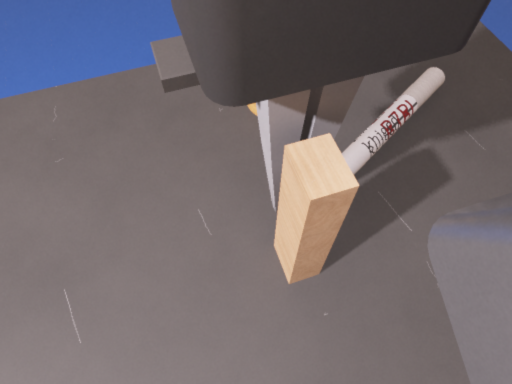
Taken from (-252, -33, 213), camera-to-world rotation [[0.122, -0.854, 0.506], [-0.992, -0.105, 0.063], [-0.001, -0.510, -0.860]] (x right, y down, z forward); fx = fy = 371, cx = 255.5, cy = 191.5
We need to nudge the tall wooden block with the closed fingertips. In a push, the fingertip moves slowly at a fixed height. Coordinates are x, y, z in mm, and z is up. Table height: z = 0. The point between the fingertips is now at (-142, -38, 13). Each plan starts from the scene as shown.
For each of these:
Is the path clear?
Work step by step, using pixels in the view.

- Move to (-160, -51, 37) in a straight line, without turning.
Path of the gripper's tip: (286, 206) to (311, 216)
Height above the table: 13 mm to 37 mm
After 13 mm, a finger hits the tall wooden block at (315, 137).
Answer: No

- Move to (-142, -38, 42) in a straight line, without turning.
Path of the gripper's tip: (286, 206) to (290, 181)
Height above the table: 13 mm to 42 mm
Nothing is in the way.
Answer: Yes

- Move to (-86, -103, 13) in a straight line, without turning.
Path of the gripper's tip: (286, 206) to (389, 144)
Height above the table: 13 mm to 13 mm
After 22 mm, a finger hits the marker at (325, 179).
Answer: No
